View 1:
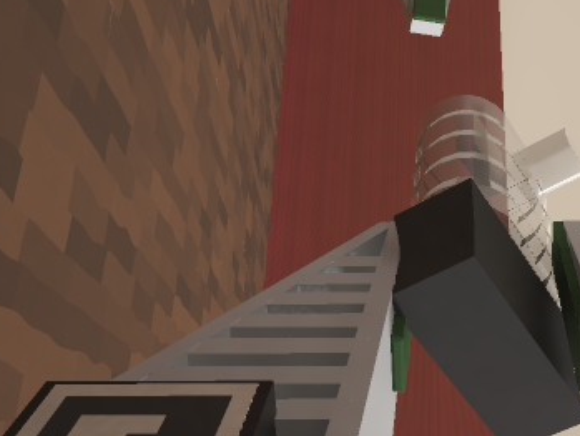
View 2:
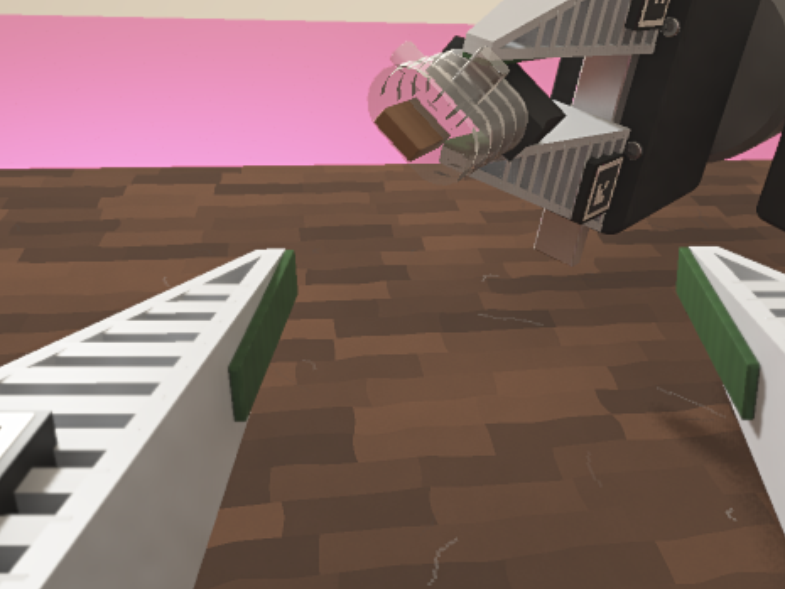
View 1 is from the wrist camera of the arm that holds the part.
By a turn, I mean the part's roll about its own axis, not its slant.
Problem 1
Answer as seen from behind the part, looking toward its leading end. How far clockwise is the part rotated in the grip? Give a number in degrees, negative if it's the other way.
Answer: -30
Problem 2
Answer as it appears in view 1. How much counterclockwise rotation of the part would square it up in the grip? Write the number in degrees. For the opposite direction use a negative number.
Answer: -30
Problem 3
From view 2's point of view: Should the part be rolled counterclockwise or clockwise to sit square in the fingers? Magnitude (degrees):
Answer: Counterclockwise, 30 degrees
